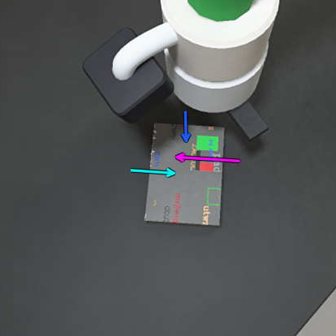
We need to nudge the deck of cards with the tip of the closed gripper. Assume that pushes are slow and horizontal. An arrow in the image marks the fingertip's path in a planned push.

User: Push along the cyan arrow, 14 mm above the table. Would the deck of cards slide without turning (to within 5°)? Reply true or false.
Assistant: true
